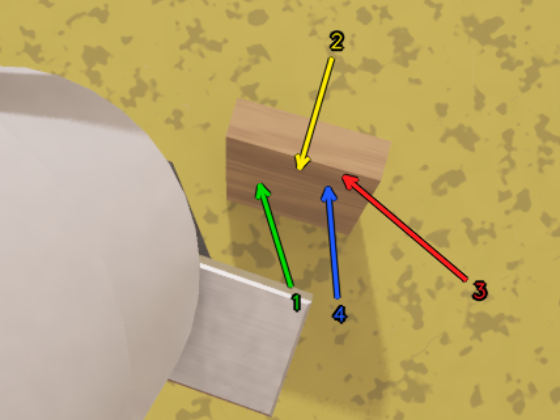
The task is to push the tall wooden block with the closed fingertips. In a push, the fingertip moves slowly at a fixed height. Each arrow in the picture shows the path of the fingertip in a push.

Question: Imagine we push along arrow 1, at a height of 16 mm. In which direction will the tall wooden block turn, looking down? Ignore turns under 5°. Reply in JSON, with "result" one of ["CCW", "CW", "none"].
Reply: {"result": "CW"}
